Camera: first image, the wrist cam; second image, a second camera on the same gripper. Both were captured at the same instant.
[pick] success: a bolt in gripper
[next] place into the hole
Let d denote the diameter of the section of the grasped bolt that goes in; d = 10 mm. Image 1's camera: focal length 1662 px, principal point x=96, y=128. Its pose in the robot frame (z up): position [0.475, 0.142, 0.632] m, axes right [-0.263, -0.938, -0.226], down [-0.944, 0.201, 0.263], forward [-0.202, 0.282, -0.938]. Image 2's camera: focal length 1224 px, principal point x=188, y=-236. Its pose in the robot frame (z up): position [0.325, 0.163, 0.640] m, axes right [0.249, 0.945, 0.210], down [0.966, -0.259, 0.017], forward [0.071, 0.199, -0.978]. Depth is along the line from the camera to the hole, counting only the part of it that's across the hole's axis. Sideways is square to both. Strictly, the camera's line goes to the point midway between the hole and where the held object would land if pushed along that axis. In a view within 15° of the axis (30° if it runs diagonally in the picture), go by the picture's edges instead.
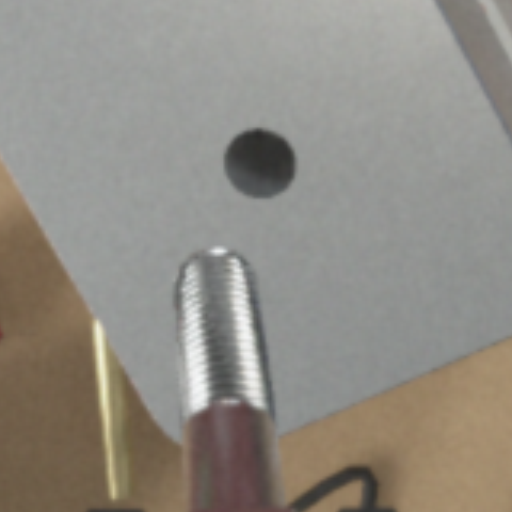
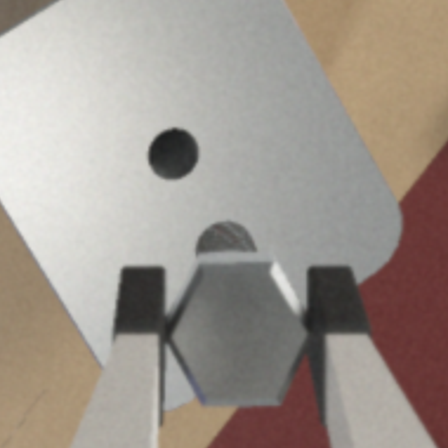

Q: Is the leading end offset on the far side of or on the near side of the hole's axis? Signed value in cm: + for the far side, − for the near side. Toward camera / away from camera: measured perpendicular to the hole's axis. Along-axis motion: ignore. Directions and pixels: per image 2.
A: -0.1
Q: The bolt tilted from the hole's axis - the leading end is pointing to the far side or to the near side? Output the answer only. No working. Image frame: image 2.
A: far side
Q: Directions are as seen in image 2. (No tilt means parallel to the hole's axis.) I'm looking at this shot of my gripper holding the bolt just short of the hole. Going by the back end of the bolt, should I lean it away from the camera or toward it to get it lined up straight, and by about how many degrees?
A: Away from the camera, 18°
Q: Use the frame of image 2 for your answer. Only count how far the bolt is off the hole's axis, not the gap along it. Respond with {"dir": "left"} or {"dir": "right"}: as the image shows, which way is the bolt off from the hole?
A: {"dir": "left"}
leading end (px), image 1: x=215, y=281
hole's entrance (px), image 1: x=260, y=163
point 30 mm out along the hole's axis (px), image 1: x=228, y=231
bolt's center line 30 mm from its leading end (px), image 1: x=230, y=449
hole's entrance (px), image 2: x=173, y=154
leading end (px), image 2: x=225, y=252
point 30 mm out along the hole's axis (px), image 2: x=207, y=210
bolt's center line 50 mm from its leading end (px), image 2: x=237, y=325
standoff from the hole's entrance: 4.8 cm
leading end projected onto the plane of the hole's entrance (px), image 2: x=167, y=154
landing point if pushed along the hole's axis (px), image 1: x=268, y=164
